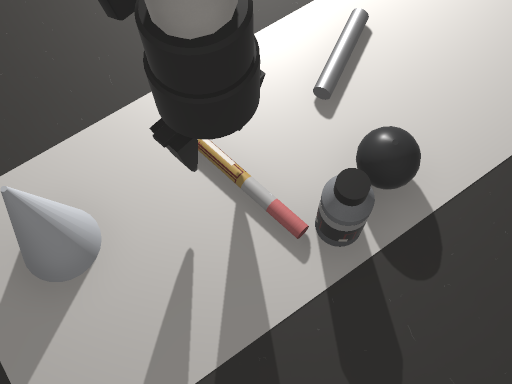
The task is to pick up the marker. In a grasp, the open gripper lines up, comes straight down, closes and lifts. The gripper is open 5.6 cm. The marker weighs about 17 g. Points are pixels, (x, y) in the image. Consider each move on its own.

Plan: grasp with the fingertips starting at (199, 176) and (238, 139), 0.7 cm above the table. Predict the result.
It's held firmly, and lifts cleanly.

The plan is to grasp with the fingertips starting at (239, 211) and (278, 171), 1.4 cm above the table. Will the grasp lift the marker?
No.

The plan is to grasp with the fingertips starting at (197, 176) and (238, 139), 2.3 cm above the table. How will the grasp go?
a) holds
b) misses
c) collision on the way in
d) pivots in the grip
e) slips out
b

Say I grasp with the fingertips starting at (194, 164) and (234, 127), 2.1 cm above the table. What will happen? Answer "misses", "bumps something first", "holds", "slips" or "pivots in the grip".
misses

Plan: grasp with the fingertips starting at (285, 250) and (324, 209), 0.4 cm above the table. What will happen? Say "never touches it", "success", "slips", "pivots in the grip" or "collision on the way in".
collision on the way in

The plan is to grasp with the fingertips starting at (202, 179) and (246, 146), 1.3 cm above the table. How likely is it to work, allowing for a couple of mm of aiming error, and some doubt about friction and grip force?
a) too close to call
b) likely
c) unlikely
a
